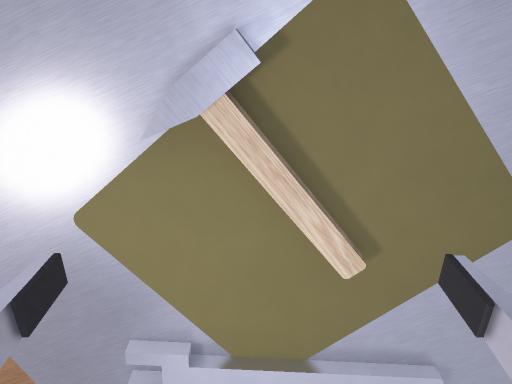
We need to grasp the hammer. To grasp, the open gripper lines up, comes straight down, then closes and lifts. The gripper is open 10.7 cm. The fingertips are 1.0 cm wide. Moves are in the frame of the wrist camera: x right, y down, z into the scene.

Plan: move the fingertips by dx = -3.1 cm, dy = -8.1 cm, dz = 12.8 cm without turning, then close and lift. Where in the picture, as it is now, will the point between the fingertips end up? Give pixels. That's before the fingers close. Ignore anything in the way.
(204, 98)

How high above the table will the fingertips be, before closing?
1.6 cm

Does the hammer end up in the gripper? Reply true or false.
true
